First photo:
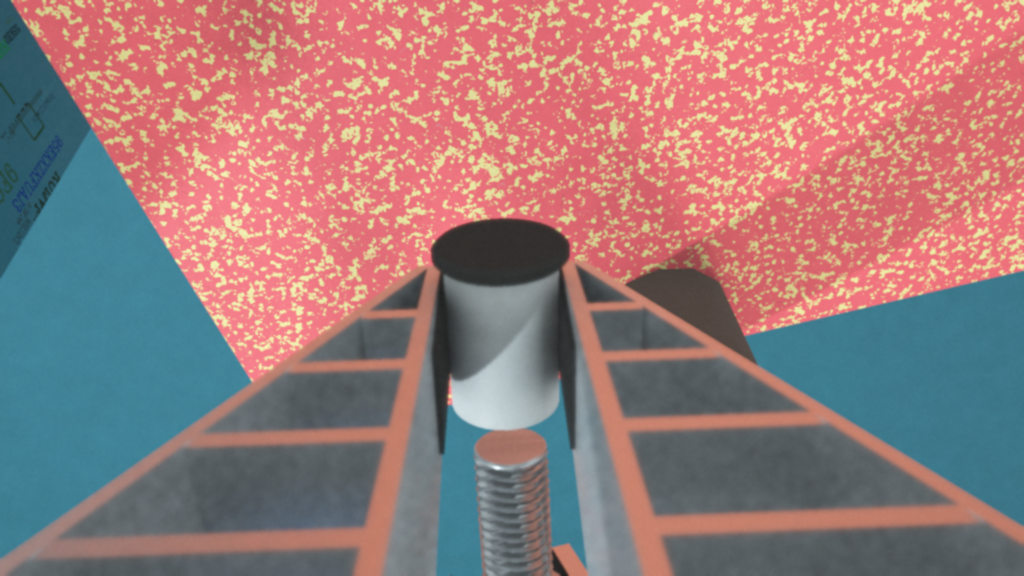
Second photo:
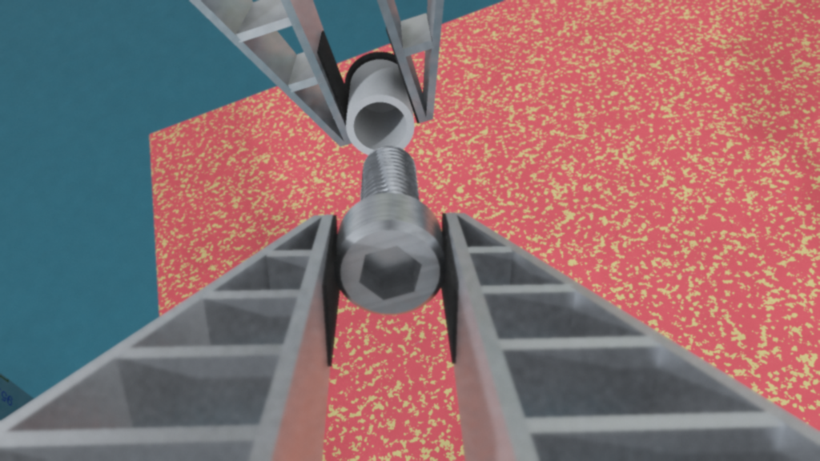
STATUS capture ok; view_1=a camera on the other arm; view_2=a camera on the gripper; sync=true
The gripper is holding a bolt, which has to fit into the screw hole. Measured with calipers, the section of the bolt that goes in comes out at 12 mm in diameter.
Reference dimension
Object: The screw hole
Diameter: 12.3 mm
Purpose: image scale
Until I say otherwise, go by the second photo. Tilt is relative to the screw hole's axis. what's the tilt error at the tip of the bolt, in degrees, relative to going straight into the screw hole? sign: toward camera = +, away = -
-5°

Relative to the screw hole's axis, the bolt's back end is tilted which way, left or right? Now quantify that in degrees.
0°

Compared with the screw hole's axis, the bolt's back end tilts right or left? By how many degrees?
0°

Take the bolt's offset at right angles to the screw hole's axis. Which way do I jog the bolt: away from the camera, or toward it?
toward

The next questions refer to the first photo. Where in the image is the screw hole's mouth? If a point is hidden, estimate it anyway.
(505, 398)

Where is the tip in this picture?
(510, 445)

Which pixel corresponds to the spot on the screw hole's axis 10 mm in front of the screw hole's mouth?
(507, 453)

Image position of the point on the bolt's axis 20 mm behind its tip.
(516, 548)

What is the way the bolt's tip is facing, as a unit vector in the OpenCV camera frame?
[-0.05, -0.93, -0.36]

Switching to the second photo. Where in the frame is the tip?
(389, 169)

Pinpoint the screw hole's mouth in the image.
(380, 126)

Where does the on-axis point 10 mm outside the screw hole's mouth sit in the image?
(380, 146)

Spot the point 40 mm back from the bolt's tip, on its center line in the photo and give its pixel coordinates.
(390, 267)

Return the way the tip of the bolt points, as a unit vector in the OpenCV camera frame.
[-0.03, -0.48, 0.88]

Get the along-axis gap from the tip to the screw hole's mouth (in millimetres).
12.2 mm

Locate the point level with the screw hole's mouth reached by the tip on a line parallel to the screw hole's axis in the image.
(388, 144)

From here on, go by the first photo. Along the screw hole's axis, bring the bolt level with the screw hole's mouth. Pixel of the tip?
(508, 380)
